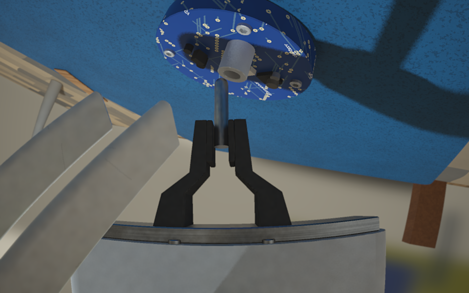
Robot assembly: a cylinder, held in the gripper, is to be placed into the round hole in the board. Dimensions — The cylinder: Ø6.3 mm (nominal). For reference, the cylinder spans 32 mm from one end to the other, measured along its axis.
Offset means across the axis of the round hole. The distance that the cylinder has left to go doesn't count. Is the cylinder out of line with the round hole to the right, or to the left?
left
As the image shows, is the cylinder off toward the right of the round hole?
No
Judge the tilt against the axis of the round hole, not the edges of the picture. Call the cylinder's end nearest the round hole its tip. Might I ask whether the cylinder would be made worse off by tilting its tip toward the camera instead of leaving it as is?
No
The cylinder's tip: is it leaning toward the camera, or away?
away
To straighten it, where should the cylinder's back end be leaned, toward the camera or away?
It should be leaned away from the camera.
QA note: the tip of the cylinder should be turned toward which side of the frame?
Right
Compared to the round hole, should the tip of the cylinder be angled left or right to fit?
Right.
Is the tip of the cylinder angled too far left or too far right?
Too far left
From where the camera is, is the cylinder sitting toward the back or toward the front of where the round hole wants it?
back
